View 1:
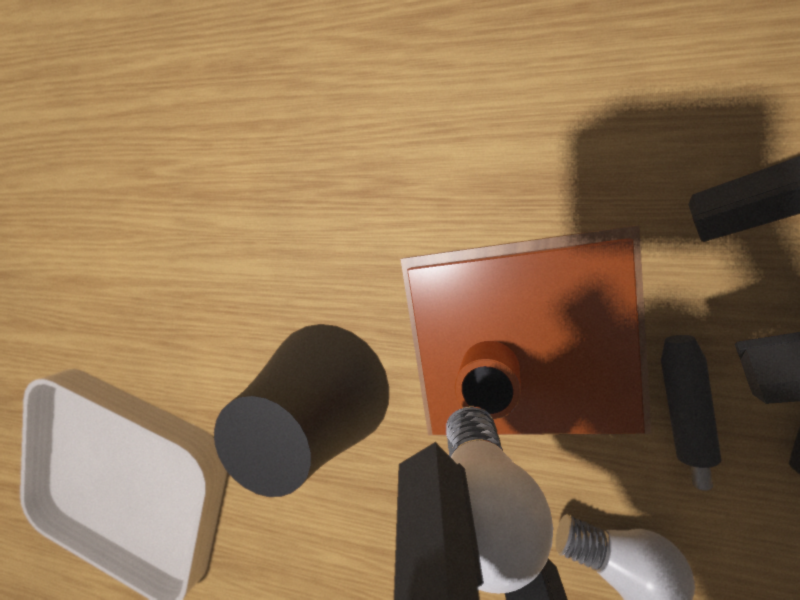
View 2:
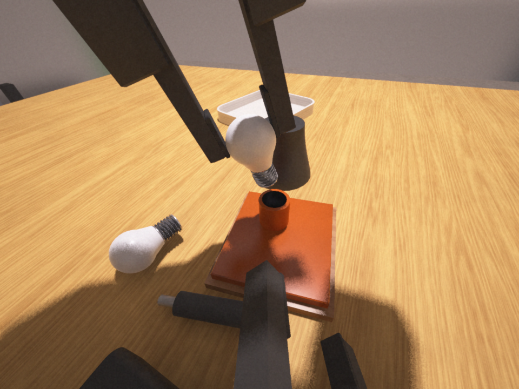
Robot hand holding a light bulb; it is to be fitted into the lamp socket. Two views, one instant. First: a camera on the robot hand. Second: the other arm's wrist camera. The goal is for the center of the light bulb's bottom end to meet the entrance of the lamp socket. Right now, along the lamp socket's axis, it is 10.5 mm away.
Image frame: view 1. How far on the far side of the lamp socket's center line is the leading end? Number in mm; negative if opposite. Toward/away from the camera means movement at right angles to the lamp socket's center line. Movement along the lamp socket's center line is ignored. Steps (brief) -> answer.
View 1: leading end at x=470, y=425, lamp socket at x=486, y=390
View 2: leading end at x=267, y=179, lamp socket at x=274, y=199
Let g be the gap along the axis, d the offset away from view 1's camera, and s the offset to the right in view 1
s ≈ -3.0 mm
In view 1 it looks 10.4 mm out along the axis: 0.41 g + 0.91 d + 0.03 s = 10.4
In view 2 it looks 11.7 mm out along the axis: 0.73 g + 0.32 d - 0.61 s = 11.7
Solving: g = 10.6 mm, d = 6.8 mm
Answer: +6.8
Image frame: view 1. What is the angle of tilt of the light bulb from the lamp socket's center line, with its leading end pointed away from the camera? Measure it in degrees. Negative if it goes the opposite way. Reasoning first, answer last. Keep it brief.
Leading end at x=470, y=425
30 mm back along its center line: x=489, y=519
If it were straight, that would be at x=456, y=495
The difference has a component of 18.9 px further from the camera
At about 4.06 px/mm, that's 18.9 / 4.06 = 4.7 mm
Its back end leans asin(4.7 / 30) = 9° that way, so its leading end points nearer to the camera
Answer: -9
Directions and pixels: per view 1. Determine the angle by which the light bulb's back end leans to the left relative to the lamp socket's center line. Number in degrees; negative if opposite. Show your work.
Leading end at x=470, y=425
30 mm back along its center line: x=489, y=519
If it were straight, that would be at x=456, y=495
The difference has a component of 37.8 px to the right
At about 4.91 px/mm, that's 37.8 / 4.91 = 7.7 mm
Its back end leans asin(7.7 / 30) = 15° that way, so its leading end points to the left
Answer: -15
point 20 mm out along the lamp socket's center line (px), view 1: x=482, y=422
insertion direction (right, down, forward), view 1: [0.26, -0.20, 0.94]
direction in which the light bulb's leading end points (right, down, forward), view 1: [0.02, -0.38, 0.92]
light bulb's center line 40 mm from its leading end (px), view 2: x=243, y=123
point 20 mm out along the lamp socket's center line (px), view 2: x=274, y=172
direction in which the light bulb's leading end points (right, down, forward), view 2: [0.30, 0.61, 0.74]
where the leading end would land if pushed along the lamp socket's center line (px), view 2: x=267, y=192
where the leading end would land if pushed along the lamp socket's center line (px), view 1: x=473, y=408
